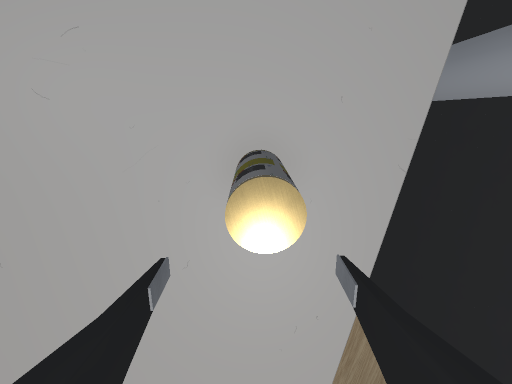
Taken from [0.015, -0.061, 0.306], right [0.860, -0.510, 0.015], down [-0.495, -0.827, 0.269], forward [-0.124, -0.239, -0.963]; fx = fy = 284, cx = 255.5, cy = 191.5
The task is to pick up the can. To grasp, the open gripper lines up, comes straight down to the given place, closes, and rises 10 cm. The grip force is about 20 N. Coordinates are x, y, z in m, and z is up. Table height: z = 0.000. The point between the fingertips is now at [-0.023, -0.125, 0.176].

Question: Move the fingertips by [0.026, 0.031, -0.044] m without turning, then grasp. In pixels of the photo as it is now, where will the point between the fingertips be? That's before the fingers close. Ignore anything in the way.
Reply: [263, 171]

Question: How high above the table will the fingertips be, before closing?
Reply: 0.133 m

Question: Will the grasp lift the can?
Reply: No.

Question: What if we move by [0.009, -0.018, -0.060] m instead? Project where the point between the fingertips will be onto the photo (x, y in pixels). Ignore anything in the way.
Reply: [275, 236]

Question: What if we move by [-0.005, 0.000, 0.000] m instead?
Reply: [244, 270]

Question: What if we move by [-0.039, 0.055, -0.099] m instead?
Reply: [177, 173]

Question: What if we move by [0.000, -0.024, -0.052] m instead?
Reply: [270, 252]
